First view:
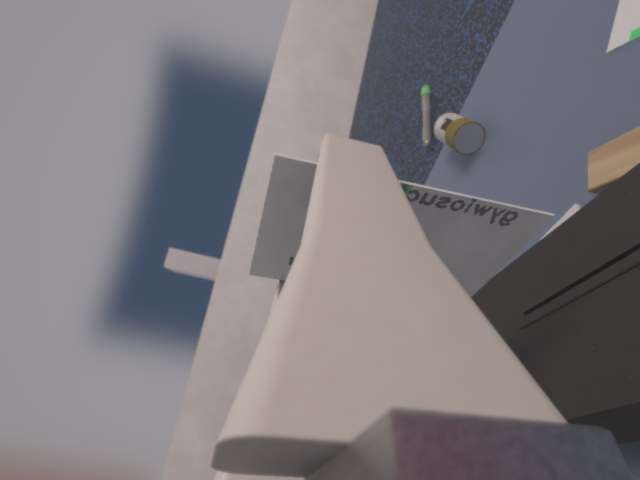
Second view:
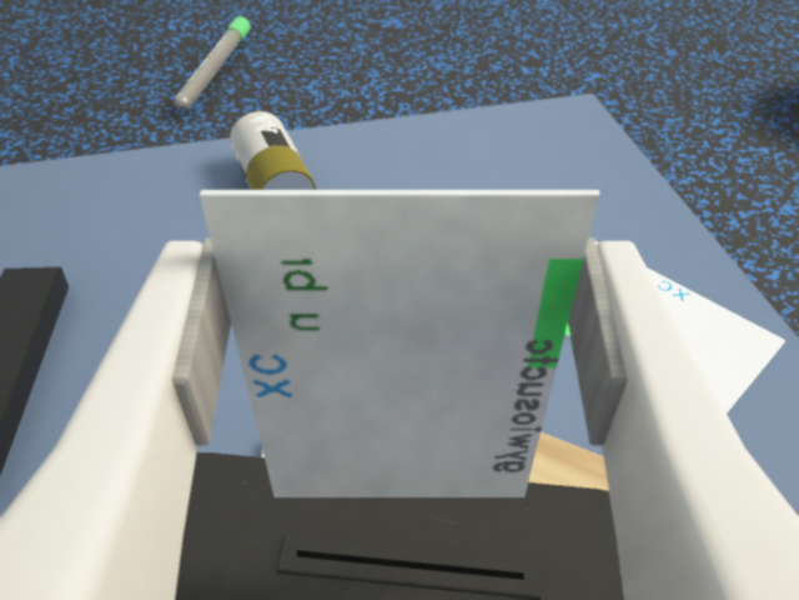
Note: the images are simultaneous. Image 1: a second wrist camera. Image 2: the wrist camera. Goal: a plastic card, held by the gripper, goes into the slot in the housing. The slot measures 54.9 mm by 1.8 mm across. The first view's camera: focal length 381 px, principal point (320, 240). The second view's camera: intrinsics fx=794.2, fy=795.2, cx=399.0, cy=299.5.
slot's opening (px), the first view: (575, 283)
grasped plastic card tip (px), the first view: (501, 267)
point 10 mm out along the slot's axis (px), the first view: (551, 277)
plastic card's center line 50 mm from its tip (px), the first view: (368, 243)
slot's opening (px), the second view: (408, 564)
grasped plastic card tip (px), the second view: (399, 496)
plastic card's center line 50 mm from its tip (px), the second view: (399, 354)
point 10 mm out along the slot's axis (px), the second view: (409, 543)
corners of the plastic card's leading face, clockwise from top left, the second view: (281, 494), (517, 494), (518, 497), (280, 497)
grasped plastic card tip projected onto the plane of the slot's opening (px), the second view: (398, 559)
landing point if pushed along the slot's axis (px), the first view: (569, 285)

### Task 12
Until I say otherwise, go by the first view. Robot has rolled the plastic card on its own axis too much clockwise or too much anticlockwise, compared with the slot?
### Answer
anticlockwise

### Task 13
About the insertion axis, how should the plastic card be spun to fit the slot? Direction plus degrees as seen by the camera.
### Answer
CW 6°

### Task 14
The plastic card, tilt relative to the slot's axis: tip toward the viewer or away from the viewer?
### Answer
away

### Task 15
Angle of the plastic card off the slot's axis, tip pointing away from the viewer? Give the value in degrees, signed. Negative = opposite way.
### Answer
3

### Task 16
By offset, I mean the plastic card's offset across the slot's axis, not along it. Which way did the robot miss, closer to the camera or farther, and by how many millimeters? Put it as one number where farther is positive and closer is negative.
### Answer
+2.6 mm

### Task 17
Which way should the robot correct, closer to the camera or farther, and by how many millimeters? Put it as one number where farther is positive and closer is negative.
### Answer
-2.6 mm

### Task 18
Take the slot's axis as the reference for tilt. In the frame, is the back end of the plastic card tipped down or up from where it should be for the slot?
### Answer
down

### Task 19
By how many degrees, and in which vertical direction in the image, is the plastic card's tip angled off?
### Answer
4° up
